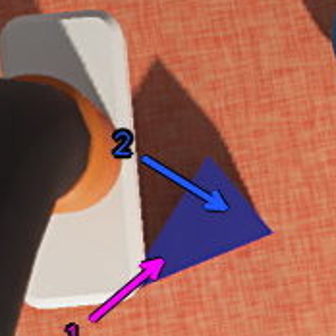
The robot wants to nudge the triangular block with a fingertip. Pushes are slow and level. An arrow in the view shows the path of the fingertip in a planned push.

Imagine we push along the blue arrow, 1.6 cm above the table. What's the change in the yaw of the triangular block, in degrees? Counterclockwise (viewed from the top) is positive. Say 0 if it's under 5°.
-45
